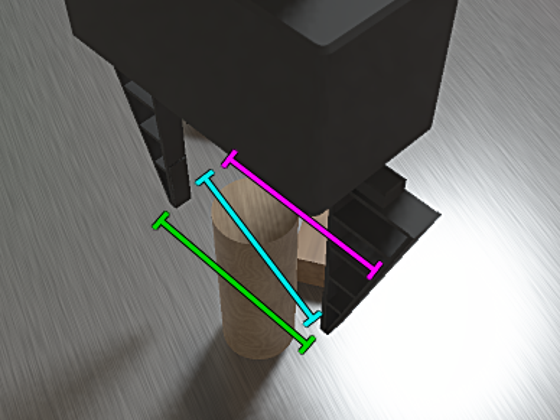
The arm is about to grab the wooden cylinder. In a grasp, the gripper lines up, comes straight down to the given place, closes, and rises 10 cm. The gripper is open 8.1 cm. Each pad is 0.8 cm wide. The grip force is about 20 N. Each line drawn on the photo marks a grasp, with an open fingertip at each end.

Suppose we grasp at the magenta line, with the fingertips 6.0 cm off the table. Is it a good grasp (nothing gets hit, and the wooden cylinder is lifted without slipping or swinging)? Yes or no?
No
